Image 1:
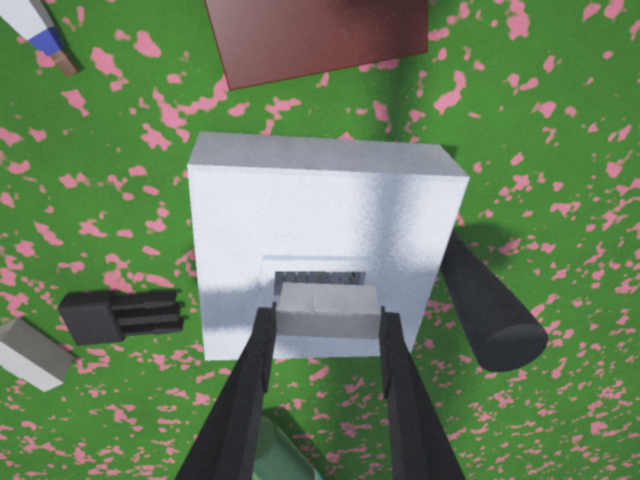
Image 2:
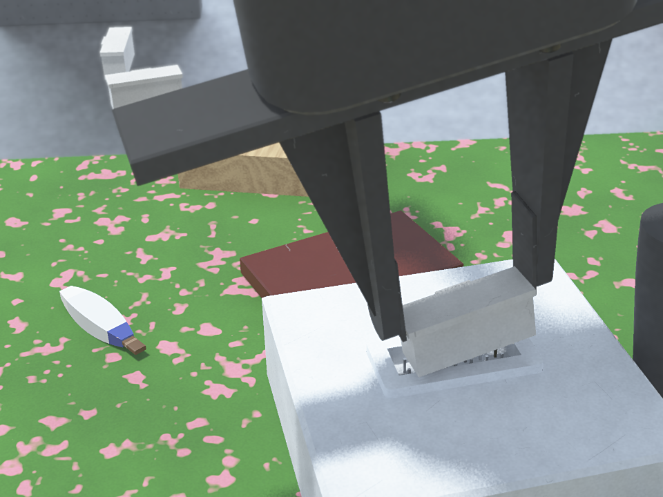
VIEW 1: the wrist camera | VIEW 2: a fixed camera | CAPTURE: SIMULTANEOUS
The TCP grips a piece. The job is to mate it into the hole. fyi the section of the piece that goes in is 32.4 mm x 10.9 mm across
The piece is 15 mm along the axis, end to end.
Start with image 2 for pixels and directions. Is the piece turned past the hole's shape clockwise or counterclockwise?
counterclockwise
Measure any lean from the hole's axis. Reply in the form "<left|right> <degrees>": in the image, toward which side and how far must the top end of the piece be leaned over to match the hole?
right 8.6
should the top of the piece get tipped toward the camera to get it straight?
no
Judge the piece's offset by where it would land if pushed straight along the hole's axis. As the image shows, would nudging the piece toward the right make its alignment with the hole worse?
Yes
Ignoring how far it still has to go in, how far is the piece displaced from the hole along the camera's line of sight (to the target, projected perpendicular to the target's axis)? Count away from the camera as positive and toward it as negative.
-1.2 mm
